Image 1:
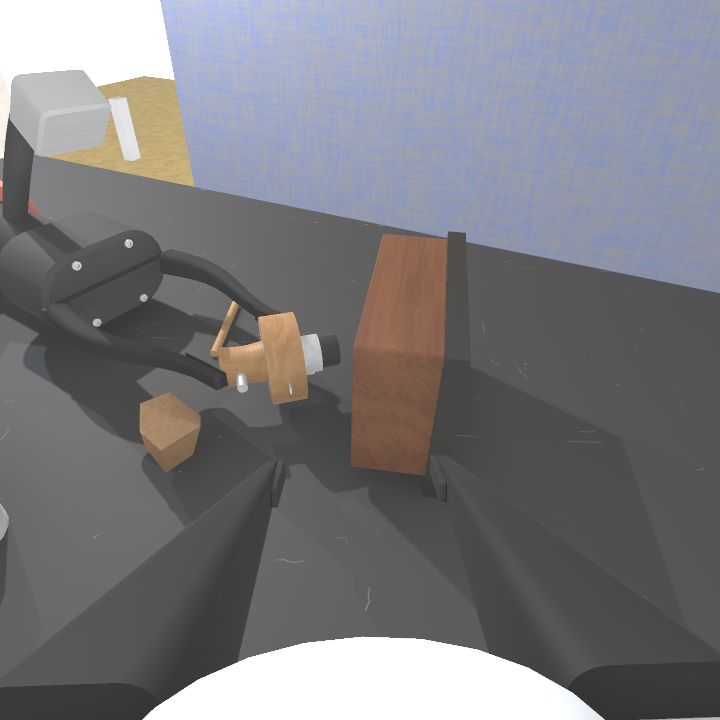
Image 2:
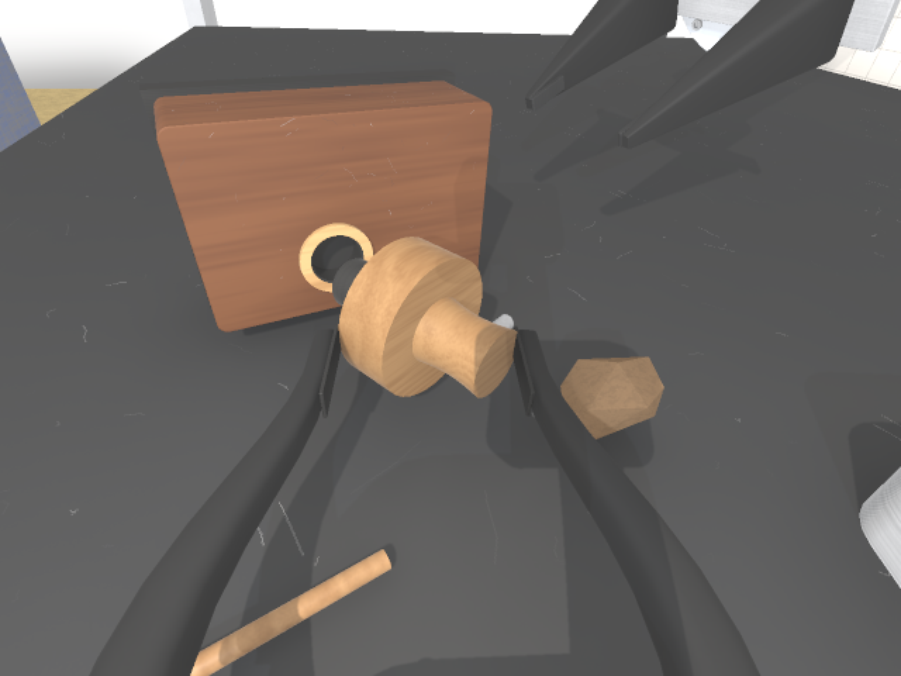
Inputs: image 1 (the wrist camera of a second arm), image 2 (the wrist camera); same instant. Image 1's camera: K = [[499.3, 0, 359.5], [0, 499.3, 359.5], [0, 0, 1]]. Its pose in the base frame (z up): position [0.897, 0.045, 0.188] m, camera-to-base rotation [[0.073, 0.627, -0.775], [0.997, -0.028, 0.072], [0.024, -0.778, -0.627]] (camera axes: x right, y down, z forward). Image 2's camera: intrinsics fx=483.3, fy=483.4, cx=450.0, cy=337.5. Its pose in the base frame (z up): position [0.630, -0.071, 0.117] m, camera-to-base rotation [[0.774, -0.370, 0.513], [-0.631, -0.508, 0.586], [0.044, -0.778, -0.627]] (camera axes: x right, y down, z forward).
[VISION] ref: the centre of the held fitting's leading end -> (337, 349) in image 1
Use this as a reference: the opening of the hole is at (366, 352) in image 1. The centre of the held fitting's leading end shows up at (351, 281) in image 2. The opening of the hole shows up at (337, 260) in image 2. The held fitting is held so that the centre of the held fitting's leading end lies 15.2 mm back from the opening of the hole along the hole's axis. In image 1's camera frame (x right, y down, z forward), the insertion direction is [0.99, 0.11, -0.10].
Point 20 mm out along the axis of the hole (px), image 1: (327, 348)
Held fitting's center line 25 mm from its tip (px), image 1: (288, 357)
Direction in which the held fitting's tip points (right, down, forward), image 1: [0.96, -0.17, 0.21]
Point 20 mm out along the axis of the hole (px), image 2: (355, 289)
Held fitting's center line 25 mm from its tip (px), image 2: (407, 313)
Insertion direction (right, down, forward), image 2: [-0.45, -0.58, 0.68]
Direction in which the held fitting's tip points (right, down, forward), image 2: [-0.77, -0.44, 0.46]
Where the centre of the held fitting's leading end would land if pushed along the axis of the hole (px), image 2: (337, 259)
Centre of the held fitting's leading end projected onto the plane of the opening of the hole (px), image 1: (366, 352)

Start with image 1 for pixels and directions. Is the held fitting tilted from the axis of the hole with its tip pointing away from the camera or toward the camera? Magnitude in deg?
19° away

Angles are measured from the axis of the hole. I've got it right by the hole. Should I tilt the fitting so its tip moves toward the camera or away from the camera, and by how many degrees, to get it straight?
Tip toward the camera, 19°

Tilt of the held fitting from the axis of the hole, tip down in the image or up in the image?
Up

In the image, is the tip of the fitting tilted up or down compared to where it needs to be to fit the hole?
up

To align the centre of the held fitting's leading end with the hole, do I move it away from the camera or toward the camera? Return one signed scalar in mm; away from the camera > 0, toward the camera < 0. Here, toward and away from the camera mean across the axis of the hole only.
0.0

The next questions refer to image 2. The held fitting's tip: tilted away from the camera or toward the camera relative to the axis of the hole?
Toward
